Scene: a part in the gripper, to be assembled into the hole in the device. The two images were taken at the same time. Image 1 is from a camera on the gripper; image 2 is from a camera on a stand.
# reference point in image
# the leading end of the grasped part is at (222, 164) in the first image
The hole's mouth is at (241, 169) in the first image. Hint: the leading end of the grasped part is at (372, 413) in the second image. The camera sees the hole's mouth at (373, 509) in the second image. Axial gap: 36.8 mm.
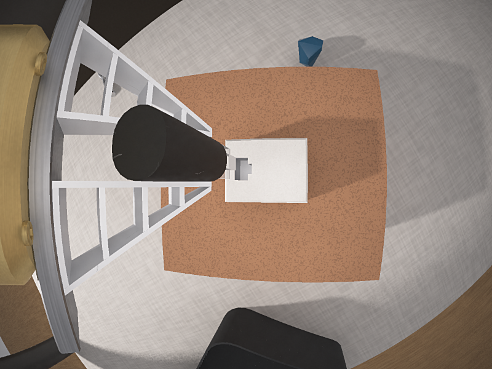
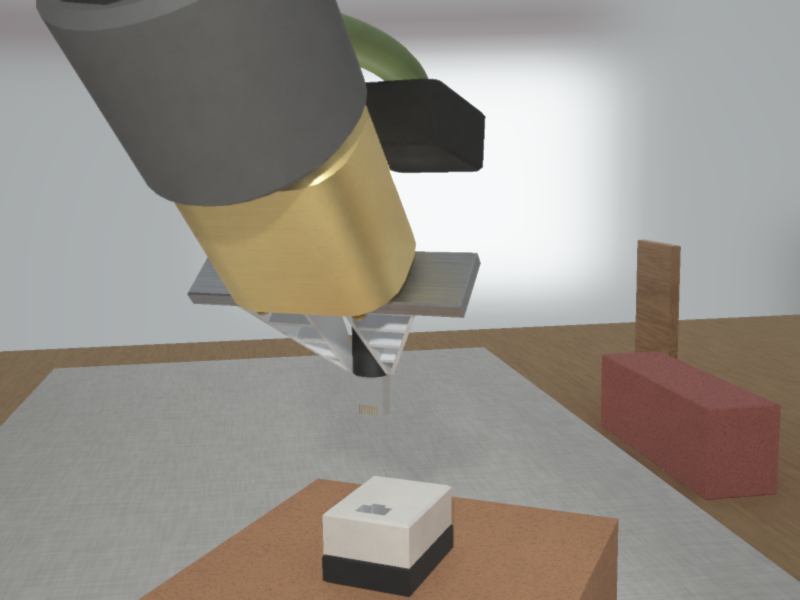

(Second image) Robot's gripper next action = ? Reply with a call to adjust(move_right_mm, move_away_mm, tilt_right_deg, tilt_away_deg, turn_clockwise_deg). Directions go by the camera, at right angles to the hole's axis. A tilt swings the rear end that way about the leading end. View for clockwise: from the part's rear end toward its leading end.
adjust(-0.2, 0.1, 0, 0, 0)
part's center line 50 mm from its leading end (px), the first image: (150, 145)
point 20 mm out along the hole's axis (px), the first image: (232, 166)
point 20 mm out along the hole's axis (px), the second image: (372, 458)
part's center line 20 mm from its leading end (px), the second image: (371, 360)
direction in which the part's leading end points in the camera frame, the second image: [0.01, 0.99, 0.15]
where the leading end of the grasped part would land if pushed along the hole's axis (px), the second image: (374, 510)
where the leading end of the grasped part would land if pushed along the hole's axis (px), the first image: (241, 169)
